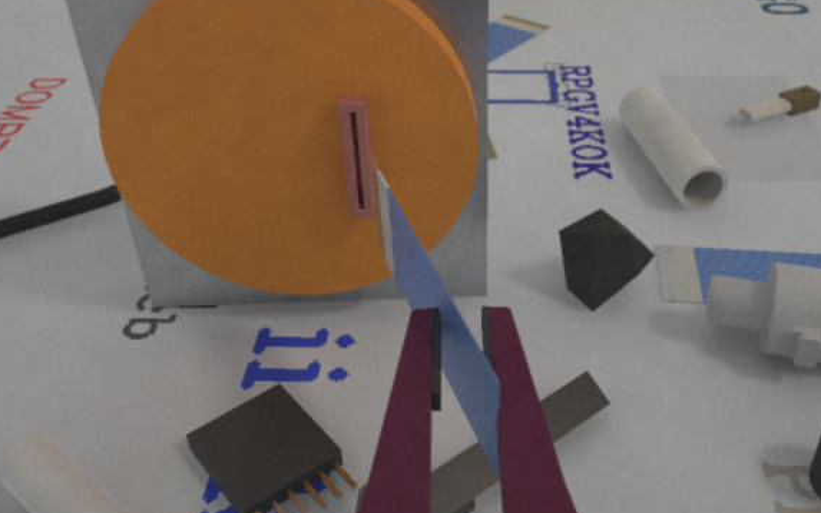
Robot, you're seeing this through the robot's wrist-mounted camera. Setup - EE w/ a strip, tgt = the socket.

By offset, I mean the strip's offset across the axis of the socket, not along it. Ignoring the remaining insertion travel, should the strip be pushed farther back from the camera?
No.
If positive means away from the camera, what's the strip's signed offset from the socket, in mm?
+2 mm
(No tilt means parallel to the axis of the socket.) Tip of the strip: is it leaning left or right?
Left.
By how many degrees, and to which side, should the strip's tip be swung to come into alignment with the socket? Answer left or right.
21 degrees, right
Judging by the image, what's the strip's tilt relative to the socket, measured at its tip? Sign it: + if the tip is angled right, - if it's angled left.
-21°
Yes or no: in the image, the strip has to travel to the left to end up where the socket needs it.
Yes
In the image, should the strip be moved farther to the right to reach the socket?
No
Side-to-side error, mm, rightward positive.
5 mm
